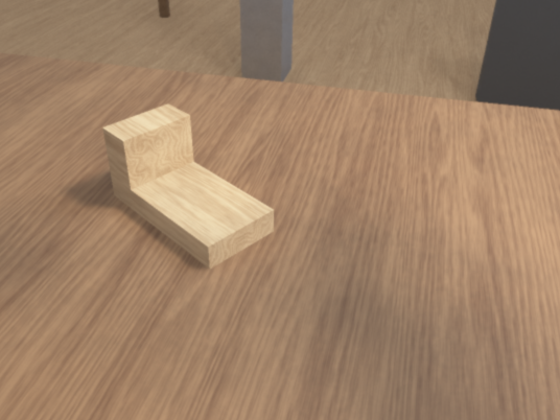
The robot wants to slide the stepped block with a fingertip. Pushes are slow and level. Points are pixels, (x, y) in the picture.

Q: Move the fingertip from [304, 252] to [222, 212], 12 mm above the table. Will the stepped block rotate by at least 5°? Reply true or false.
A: false

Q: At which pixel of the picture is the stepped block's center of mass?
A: [175, 182]

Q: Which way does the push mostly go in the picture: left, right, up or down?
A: left
